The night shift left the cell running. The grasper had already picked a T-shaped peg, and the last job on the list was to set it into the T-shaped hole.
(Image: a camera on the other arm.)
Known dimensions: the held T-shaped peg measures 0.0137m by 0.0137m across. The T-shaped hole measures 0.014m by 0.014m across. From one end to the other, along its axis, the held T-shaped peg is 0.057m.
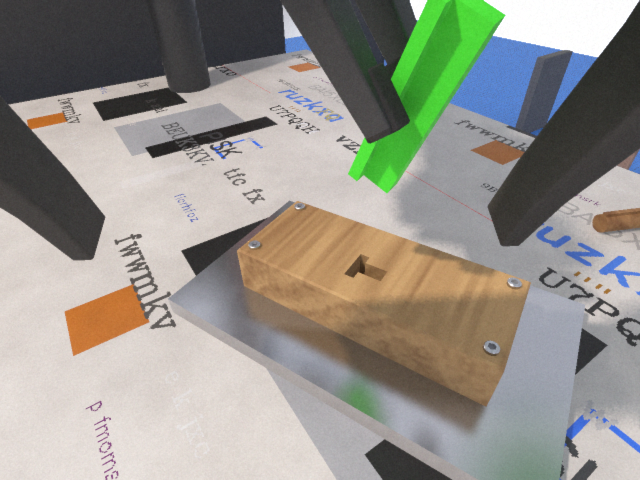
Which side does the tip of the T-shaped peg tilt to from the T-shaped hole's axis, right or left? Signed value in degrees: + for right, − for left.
-17
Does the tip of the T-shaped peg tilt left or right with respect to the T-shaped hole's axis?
left
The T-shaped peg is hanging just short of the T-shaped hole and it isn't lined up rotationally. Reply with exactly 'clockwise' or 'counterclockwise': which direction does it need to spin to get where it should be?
counterclockwise
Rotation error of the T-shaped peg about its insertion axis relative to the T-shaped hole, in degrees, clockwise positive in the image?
+5
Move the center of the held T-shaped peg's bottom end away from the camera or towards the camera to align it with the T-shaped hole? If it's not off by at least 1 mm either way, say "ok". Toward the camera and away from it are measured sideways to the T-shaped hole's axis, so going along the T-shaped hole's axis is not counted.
ok
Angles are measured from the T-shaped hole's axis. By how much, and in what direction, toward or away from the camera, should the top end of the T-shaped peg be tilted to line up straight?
19° away from the camera
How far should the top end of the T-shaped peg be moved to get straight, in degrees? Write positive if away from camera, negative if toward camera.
+19°
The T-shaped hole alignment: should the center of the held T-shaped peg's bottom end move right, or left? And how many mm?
0 mm
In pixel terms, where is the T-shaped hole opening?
[368, 269]
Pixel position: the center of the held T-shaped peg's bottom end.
[375, 176]
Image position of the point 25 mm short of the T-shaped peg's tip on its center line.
[407, 119]
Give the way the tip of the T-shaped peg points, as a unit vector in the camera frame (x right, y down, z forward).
[-0.23, 0.48, 0.85]
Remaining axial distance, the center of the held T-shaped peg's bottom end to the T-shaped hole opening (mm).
43 mm
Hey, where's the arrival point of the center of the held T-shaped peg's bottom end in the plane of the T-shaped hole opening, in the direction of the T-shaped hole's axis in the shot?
[367, 270]
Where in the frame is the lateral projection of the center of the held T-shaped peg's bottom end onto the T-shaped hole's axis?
[375, 176]
